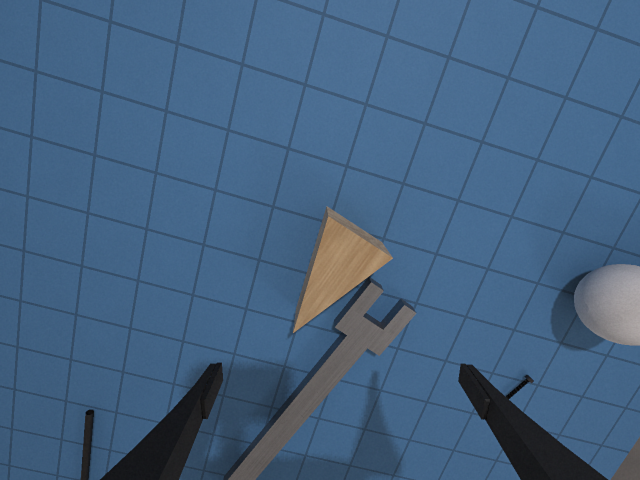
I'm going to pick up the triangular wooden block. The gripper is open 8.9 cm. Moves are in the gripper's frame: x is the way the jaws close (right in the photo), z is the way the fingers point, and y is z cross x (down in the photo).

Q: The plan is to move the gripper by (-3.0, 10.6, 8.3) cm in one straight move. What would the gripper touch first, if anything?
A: Nothing

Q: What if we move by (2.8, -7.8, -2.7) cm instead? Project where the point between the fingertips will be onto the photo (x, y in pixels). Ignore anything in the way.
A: (478, 161)

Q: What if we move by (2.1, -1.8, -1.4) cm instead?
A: (411, 352)

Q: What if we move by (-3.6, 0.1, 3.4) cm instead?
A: (260, 326)

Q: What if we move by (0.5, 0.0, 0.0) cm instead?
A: (354, 371)
